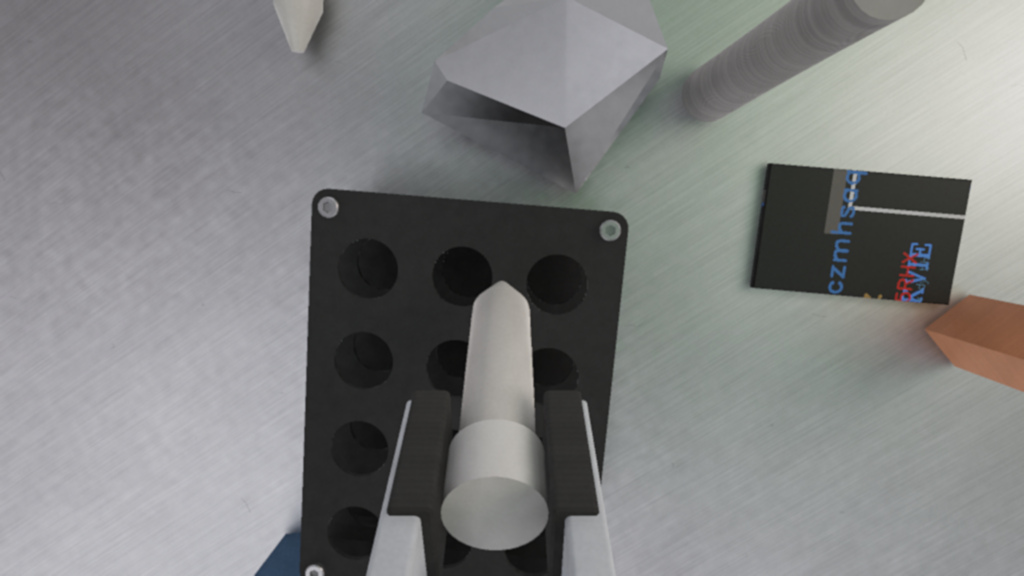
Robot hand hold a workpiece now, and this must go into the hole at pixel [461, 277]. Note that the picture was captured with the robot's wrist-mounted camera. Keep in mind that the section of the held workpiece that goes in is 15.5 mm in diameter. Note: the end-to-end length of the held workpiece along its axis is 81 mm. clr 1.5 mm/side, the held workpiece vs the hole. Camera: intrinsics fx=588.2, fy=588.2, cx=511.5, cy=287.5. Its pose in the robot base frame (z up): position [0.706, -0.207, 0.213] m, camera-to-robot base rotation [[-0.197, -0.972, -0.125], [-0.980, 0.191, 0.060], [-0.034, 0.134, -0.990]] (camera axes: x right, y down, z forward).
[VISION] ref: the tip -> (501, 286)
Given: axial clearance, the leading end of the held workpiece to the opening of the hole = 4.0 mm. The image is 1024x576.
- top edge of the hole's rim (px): (461, 246)
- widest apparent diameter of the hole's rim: 61 px
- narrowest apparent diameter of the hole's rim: 60 px
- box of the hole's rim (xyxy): [431, 246, 492, 307]
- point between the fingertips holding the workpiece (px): (497, 428)
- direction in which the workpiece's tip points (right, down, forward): [0.00, -0.49, 0.87]
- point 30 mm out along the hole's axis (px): (447, 290)
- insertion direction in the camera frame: [0.03, -0.13, 0.99]
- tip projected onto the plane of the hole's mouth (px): (502, 285)
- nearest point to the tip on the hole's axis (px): (460, 278)
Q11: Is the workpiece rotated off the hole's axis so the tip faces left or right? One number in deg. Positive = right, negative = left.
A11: -2
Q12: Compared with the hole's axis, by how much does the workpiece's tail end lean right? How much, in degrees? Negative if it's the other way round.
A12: 2
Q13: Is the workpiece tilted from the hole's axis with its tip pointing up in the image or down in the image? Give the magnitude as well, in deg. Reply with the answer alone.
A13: up, 22°
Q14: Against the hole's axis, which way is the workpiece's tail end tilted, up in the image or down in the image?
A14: down
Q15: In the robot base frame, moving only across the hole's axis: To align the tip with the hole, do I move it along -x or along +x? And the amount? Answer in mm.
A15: +x, 5 mm
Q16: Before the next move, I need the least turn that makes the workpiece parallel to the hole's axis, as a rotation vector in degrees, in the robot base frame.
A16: [2, 22, 0]
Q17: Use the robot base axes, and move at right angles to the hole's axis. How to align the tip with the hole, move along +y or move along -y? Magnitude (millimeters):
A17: +y, 11 mm
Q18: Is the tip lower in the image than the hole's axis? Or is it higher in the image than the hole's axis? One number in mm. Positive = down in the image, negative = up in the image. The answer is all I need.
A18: 2
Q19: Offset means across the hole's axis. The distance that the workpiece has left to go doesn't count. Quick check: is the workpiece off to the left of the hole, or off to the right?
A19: It's off to the right.
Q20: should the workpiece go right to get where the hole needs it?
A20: no
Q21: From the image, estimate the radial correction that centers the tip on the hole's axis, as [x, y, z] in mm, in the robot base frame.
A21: [4.8, 11.5, 0.0]
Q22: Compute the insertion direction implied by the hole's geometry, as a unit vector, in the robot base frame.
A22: [0.00, 0.00, -1.00]
